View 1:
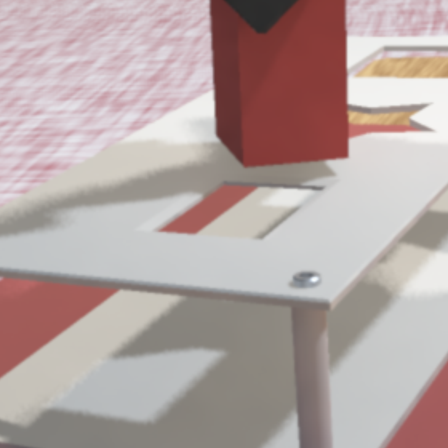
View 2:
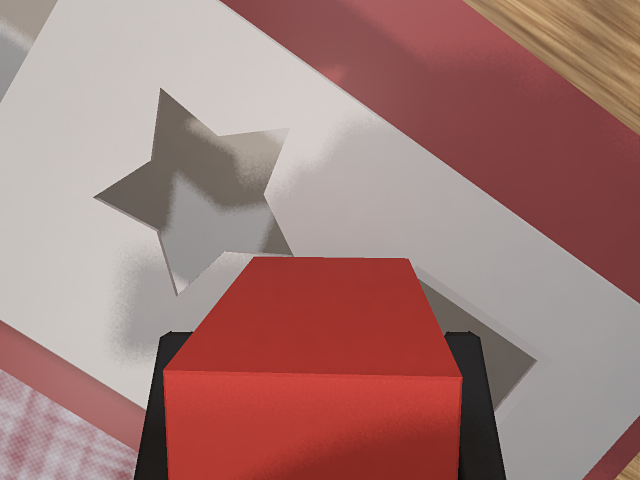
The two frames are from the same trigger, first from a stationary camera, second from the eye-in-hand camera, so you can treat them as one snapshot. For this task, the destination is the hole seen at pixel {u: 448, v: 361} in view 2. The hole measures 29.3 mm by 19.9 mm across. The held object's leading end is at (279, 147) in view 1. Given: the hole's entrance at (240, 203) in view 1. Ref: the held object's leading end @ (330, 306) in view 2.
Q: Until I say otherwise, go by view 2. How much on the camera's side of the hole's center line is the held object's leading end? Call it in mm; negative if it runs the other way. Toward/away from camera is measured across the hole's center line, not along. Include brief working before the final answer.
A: View 2: tip at (330, 306), hole at (448, 361)
View 1: tip at (279, 147), hole at (240, 203)
Let g be the gap along the axis, d the offset away from view 2's camera, and s the offset to the right in view 2
s ≈ -18.7 mm
In view 2 it looks -17.6 mm out along the axis: 0.44 g + 0.88 d + 0.16 s = -17.6
In view 1 it looks 10.0 mm out along the axis: 0.95 g - 0.13 d - 0.27 s = 10.0
Solving: g = 2.8 mm, d = -18.0 mm
Answer: 18.0
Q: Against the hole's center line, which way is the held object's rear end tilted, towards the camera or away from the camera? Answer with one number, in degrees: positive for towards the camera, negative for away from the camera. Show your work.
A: Tip at (330, 306)
50 mm back along its center line: (313, 447)
If it were straight, that would be at (333, 462)
The difference has a component of 19.7 px towards the camera
At about 8.78 px/mm, that's 19.7 / 8.78 = 2.2 mm
Its rear end leans asin(2.2 / 50) = 3° that way, so its tip points away from the camera
Answer: 3
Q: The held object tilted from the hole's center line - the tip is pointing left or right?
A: Right
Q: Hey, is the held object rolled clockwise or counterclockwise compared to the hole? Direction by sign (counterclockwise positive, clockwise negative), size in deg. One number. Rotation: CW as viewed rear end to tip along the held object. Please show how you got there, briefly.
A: Across its tip, its midline runs from (255, 305) to (406, 308)
Matched to the hole, that would run from (267, 263) to (392, 349)
So it's rolled about 35° counterclockwise
Answer: 35
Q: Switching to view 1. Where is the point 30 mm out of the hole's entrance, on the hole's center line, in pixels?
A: (228, 30)
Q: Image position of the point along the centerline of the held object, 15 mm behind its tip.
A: (276, 67)
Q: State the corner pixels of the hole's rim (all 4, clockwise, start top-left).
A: (150, 226), (223, 176), (326, 182), (261, 235)
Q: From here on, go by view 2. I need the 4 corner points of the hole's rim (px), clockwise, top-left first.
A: (418, 279), (539, 362), (475, 438), (357, 359)
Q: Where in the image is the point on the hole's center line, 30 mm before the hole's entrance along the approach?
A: (489, 446)
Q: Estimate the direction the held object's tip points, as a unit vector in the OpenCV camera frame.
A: [0.05, -0.18, 0.98]
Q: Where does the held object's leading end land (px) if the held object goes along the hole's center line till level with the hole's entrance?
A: (330, 302)
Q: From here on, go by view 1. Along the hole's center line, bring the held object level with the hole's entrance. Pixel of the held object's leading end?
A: (279, 161)
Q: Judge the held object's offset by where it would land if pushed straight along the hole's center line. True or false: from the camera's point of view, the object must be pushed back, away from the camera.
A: False
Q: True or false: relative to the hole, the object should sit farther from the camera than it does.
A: False
